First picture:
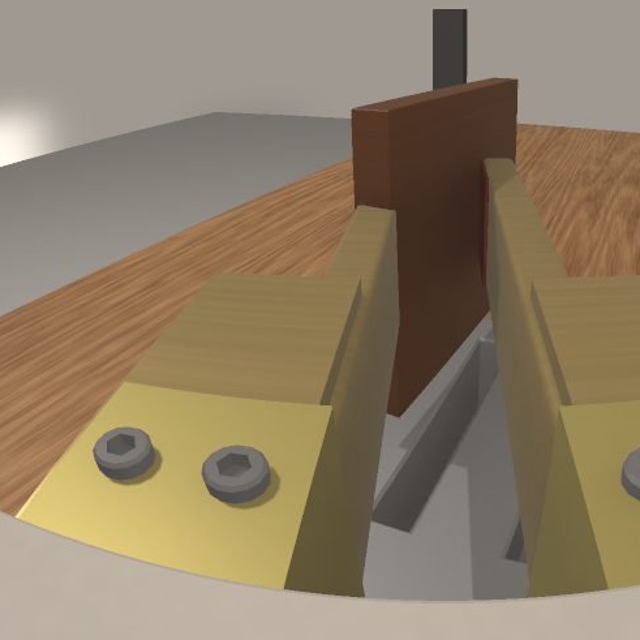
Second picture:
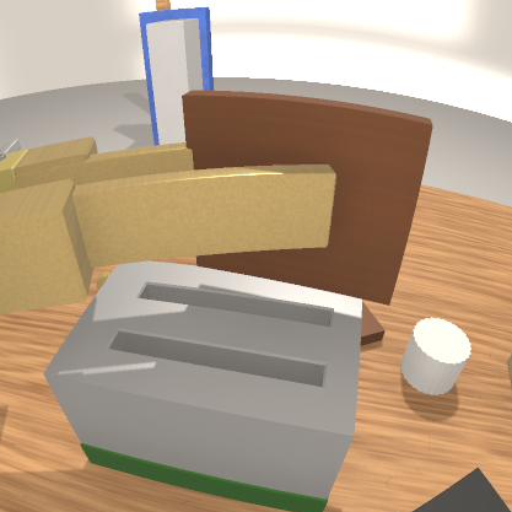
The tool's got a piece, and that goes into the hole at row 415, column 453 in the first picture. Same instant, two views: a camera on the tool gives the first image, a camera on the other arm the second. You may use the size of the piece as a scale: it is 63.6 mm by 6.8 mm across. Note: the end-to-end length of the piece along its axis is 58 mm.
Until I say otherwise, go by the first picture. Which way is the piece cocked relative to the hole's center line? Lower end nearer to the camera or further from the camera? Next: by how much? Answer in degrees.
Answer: 0.0°
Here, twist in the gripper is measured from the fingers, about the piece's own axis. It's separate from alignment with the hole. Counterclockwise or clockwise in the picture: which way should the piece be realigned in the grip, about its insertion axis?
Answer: counterclockwise
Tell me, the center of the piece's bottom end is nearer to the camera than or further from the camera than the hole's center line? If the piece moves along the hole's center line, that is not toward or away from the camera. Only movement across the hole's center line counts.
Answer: Further
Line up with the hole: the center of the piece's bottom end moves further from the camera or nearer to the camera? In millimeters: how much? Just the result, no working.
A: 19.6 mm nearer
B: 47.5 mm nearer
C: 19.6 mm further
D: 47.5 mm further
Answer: A
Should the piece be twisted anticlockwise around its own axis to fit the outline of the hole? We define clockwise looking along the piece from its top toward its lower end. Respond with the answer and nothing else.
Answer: Yes
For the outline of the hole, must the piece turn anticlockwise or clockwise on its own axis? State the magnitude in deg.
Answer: 4.7° anticlockwise
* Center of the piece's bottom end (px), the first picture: [452, 336]
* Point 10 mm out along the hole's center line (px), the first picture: [453, 379]
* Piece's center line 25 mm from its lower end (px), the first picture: [453, 239]
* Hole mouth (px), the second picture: [232, 301]
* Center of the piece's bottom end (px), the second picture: [292, 277]
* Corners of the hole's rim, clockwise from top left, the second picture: [146, 282], [331, 309], [330, 325], [138, 296]
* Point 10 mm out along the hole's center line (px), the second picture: [232, 277]
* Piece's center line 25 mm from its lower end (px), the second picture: [298, 209]
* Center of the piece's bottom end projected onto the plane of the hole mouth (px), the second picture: [291, 297]
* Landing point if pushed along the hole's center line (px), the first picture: [452, 364]
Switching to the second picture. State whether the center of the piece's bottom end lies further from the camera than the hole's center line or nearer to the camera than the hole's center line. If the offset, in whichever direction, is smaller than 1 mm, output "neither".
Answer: Further
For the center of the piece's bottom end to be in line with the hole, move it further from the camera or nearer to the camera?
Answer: Nearer
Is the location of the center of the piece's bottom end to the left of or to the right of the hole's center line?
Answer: Right
